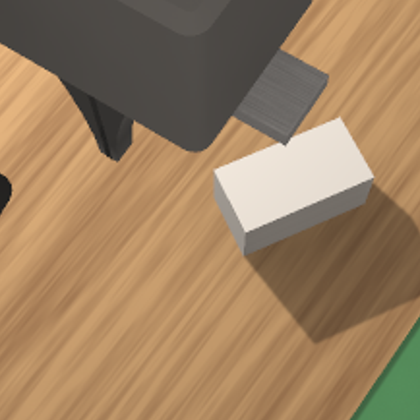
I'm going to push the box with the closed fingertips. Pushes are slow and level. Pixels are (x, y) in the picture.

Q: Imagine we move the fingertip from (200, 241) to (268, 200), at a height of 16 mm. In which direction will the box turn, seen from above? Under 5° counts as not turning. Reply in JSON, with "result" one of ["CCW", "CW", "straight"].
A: {"result": "straight"}
